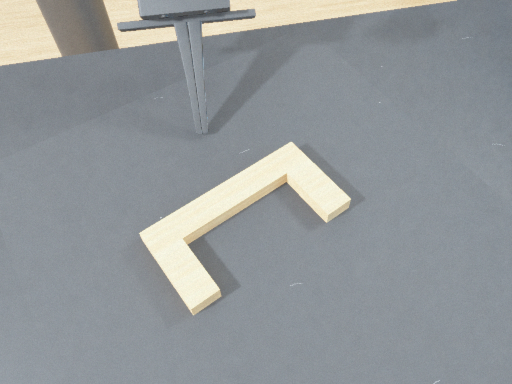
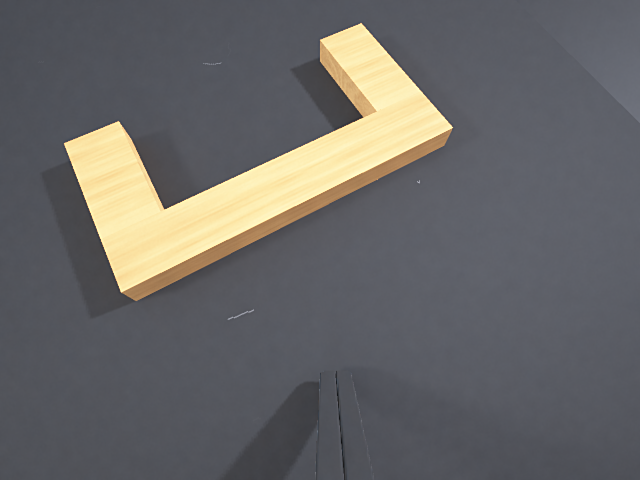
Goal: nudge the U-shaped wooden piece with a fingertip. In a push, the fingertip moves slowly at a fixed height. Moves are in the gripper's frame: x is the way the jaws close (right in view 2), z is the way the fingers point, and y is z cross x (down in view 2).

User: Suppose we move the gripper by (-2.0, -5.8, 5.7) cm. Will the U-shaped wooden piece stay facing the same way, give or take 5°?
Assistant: Yes

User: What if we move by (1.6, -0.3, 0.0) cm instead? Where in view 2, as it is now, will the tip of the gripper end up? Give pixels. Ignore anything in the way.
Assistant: (383, 366)

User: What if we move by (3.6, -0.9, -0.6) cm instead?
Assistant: (450, 365)

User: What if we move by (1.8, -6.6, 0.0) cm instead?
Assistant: (402, 182)
